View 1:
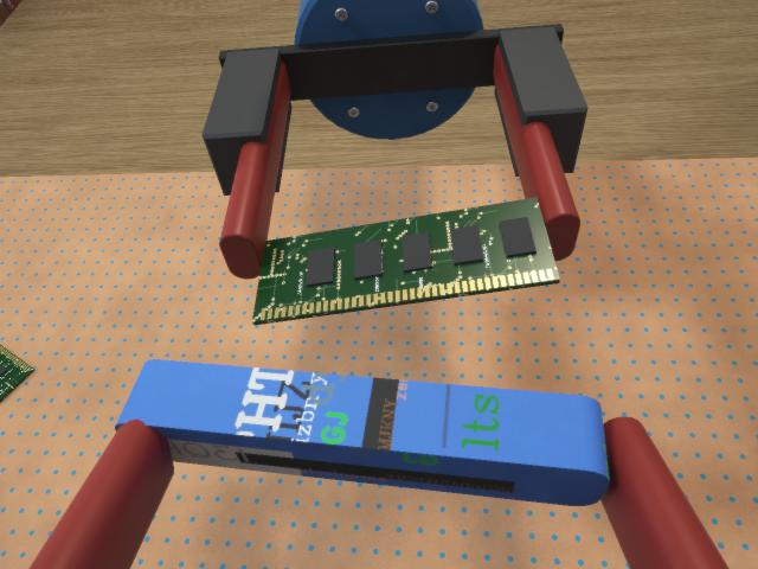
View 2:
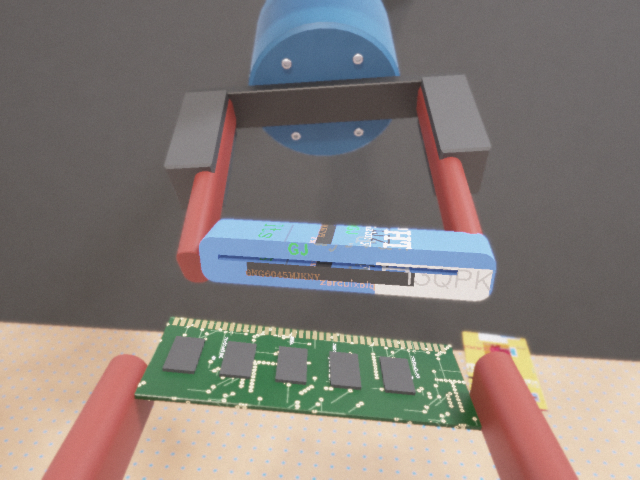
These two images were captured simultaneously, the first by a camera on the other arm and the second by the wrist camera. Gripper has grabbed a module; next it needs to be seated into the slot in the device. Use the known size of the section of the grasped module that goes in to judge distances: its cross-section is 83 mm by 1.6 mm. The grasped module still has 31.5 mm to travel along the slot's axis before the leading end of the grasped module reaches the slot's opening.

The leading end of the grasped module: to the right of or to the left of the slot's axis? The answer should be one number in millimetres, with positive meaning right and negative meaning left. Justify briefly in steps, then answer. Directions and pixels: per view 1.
Leading end at (400, 303), slot at (372, 395)
Gap along the axis ≈ 31.5 mm
Pushed straight in, it lands at (384, 410)
Its miss has a component of 14.0 px right
Scale that way ≈ 4.38 px/mm
Offset = 14.0 / 4.38 = 3.2 mm
=> 3.2

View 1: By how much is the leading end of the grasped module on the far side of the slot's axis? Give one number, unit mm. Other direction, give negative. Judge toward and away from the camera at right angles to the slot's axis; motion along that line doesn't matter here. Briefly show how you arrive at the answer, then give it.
View 1: leading end at (400, 303), slot at (372, 395)
View 2: leading end at (312, 333), slot at (333, 264)
Let g be the gap along the axis, d the offset away from view 1's camera, and s the offset to the right in view 1
s ≈ 3.2 mm
In view 1 it looks 24.9 mm out along the axis: 0.88 g - 0.48 d + 0.01 s = 24.9
In view 2 it looks 21.1 mm out along the axis: 0.48 g + 0.81 d + 0.32 s = 21.1
Solving: g = 31.6 mm, d = 6.1 mm
=> 6.1

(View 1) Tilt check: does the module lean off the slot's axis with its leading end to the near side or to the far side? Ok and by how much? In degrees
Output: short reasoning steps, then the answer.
Leading end at (400, 303)
30 mm back along its center line: (396, 225)
If it were straight, that would be at (412, 225)
The difference has a component of 1.6 px to the far side
At about 2.4 px/mm, that's 1.6 / 2.4 = 0.7 mm
Its rear end leans asin(0.7 / 30) = 1° that way, so its leading end points to the near side
=> 1° to the near side

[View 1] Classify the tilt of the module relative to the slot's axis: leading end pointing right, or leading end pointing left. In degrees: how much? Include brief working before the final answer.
Leading end at (400, 303)
30 mm back along its center line: (396, 225)
If it were straight, that would be at (412, 225)
The difference has a component of 15.1 px left
At about 3.34 px/mm, that's 15.1 / 3.34 = 4.5 mm
Its rear end leans asin(4.5 / 30) = 9° that way, so its leading end points right
=> 9° right

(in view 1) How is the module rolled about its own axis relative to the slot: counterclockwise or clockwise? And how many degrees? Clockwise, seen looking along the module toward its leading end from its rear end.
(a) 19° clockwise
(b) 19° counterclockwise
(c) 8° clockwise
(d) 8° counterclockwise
c

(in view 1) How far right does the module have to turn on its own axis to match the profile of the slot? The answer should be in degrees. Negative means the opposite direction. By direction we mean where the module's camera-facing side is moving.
8

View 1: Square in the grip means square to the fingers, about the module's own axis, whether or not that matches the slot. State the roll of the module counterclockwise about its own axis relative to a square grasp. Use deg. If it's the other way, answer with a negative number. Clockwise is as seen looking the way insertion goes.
-8
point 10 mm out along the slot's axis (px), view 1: (378, 358)
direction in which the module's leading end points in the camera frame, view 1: [0.01, 0.76, -0.65]
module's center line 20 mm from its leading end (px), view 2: (312, 379)
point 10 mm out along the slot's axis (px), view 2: (330, 279)
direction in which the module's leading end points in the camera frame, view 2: [0.00, -0.43, 0.90]
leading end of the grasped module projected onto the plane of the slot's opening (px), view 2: (327, 280)
